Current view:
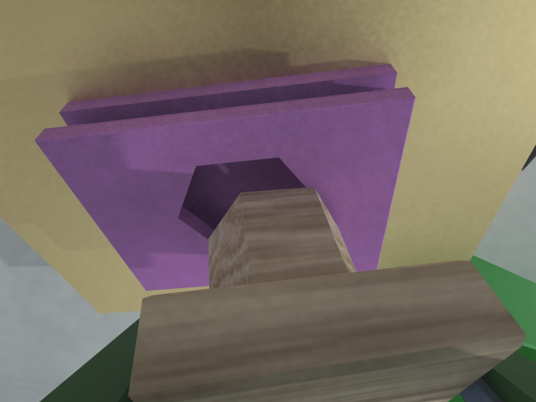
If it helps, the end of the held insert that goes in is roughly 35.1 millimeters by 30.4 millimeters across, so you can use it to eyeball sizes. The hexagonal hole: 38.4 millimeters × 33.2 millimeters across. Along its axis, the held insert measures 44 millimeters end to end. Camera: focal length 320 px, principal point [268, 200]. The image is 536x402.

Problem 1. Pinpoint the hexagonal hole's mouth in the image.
[248, 211]
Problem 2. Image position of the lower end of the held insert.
[274, 232]
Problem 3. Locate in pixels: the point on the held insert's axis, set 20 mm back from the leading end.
[289, 299]
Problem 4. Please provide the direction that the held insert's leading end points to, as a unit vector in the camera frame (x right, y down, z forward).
[-0.15, -0.67, 0.72]
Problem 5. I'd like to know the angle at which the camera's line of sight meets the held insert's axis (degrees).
49
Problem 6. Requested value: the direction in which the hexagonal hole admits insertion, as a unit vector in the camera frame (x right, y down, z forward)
[-0.02, -0.70, 0.71]
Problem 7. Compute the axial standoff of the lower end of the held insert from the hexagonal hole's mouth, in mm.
3.5
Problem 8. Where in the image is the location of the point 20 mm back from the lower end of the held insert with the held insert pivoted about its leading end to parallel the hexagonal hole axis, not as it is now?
[277, 302]
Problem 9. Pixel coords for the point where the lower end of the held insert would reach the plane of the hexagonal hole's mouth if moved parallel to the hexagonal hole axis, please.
[274, 222]
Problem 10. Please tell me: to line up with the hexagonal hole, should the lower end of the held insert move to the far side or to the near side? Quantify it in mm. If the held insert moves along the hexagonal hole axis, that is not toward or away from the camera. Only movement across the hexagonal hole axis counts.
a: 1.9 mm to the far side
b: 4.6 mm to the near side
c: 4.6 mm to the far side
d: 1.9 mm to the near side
b
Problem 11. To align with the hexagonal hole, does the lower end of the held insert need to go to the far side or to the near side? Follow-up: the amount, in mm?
4.6 mm to the near side
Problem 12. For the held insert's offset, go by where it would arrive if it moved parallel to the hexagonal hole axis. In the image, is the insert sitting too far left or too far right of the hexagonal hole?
Right
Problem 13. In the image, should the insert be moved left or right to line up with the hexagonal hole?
Left
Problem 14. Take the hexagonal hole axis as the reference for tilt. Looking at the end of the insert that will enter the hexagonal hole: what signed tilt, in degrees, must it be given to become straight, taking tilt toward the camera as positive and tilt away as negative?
2°
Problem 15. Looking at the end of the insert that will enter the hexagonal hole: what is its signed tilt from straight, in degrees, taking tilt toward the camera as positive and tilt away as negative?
-2°
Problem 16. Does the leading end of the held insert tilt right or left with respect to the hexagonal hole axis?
Left
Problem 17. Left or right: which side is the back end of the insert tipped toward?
Right
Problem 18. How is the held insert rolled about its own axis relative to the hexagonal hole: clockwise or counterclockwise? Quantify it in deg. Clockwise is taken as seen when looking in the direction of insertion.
9 degrees clockwise
